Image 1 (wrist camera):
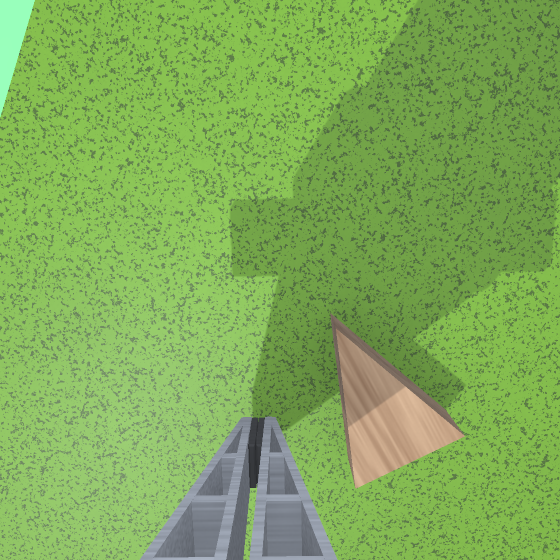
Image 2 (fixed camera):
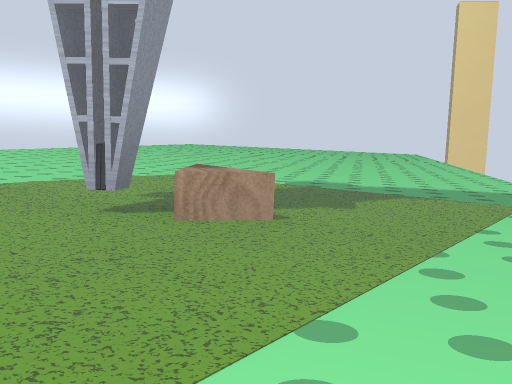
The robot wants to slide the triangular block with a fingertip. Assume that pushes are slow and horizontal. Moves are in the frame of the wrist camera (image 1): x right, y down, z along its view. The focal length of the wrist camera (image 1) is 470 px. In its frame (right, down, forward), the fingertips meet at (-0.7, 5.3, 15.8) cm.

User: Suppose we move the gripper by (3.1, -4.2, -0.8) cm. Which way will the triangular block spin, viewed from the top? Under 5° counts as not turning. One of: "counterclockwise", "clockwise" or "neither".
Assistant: clockwise

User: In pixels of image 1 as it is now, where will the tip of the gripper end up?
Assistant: (355, 315)

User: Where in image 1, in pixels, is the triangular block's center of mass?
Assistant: (380, 406)

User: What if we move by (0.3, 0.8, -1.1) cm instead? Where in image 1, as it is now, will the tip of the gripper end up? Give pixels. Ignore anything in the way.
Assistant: (267, 475)
